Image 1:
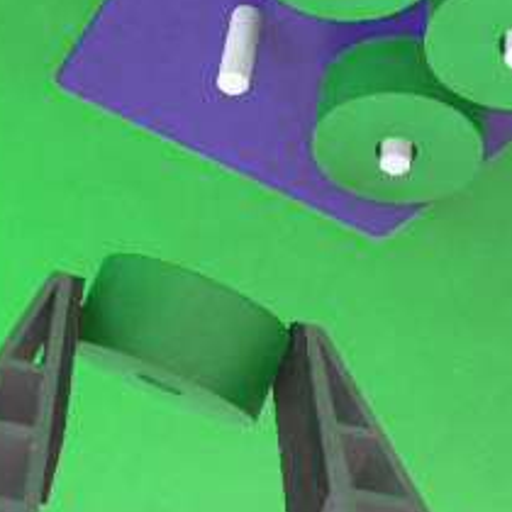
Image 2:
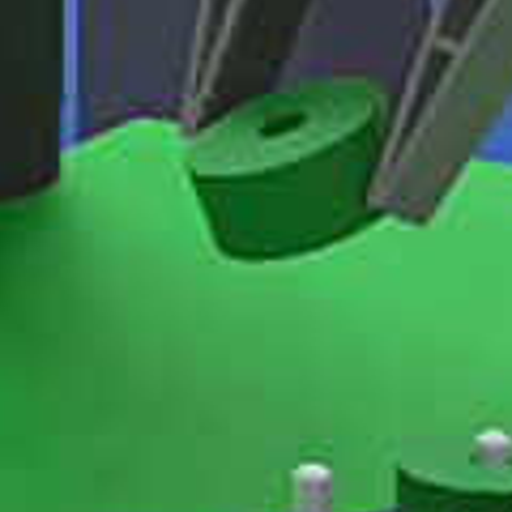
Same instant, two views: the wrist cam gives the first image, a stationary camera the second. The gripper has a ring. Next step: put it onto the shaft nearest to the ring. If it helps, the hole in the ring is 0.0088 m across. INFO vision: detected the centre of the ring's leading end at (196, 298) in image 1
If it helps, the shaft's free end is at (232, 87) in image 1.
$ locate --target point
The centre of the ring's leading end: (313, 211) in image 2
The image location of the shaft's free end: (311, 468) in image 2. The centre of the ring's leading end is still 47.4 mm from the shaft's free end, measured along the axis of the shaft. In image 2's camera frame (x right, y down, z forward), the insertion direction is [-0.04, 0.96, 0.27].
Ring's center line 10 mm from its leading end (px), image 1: (174, 350)
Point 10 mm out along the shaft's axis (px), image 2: (313, 414)
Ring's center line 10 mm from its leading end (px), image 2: (294, 159)
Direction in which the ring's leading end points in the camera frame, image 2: [0.30, 0.86, 0.40]
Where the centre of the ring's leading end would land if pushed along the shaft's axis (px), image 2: (307, 475)
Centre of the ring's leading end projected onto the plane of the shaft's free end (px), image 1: (237, 100)
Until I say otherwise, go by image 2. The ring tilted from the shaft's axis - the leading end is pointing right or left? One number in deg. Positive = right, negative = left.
20
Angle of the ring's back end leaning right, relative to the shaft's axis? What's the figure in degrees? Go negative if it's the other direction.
-20
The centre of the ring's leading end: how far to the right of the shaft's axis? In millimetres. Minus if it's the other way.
-0.7
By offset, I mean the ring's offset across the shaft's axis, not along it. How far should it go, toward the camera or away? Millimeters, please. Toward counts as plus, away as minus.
-3.7 mm
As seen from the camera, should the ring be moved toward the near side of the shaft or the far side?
far
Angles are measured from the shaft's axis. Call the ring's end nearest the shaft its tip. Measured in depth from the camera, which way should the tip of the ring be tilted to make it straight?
Toward the camera
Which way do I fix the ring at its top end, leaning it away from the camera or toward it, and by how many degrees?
Away from the camera, 9°
